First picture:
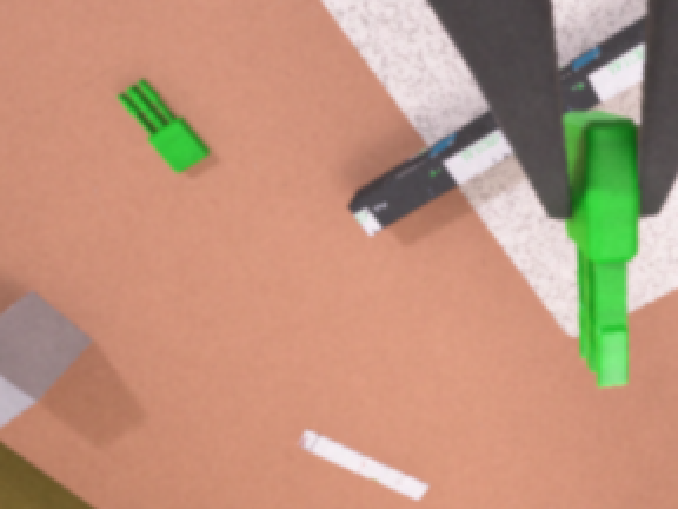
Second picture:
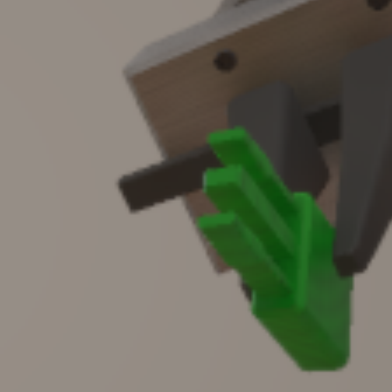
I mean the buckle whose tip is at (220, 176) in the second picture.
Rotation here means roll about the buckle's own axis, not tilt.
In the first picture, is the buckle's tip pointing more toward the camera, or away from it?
Away
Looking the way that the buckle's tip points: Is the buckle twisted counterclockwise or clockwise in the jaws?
Counterclockwise
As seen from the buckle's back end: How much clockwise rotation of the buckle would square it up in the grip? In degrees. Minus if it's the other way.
13
